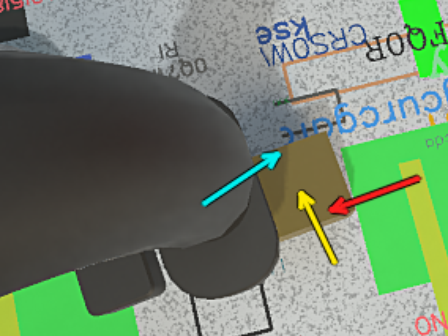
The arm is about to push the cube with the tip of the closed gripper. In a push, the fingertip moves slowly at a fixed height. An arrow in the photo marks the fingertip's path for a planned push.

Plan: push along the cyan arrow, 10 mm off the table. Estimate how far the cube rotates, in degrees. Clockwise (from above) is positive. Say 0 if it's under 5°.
31
